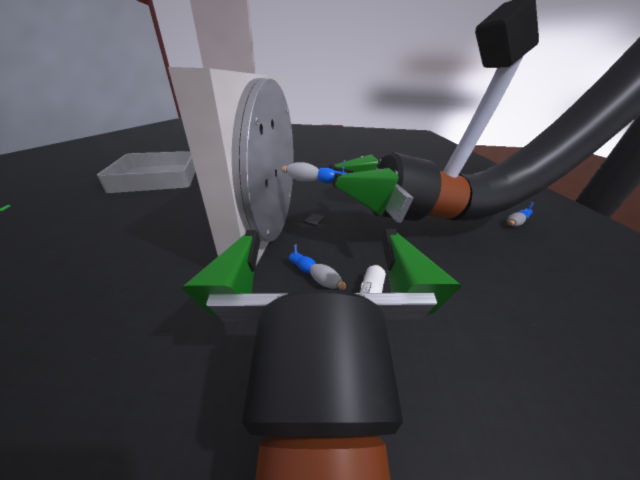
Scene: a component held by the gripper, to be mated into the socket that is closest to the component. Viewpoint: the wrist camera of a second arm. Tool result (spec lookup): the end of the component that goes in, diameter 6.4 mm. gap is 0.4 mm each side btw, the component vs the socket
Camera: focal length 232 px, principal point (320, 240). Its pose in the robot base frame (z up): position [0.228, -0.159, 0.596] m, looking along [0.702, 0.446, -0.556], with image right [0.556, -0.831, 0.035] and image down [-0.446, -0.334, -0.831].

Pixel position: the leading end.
(282, 168)
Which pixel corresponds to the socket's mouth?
(275, 173)
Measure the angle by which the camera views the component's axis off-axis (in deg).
73
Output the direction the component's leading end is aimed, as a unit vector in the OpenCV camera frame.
[-0.98, -0.18, 0.10]
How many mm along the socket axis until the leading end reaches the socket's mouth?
6.4 mm
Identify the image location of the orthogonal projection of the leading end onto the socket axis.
(282, 173)
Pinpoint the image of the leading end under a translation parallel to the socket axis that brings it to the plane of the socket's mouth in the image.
(275, 168)
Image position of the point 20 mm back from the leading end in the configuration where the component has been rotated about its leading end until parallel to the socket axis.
(303, 170)
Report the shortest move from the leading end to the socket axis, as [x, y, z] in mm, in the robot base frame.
[-0.1, 0.0, -4.4]
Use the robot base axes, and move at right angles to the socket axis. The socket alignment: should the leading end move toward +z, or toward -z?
-z
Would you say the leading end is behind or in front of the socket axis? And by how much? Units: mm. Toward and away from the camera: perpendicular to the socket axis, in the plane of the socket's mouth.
Unclear from this view: probably between 6.0 mm in front and 8.0 mm behind. I'd look again from closer, or from another side.
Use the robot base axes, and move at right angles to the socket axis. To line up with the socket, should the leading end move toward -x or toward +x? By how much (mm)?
Unclear from this view: probably between 8.0 mm -x and 3.0 mm +x. A closer look or another angle would help.
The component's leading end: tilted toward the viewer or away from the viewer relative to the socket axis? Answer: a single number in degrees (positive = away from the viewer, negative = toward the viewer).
2
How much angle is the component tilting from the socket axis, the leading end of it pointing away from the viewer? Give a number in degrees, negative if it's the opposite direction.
2
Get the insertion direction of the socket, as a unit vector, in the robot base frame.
[-0.45, 0.89, 0.00]
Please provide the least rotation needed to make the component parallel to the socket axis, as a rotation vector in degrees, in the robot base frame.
[-3, -1, 3]
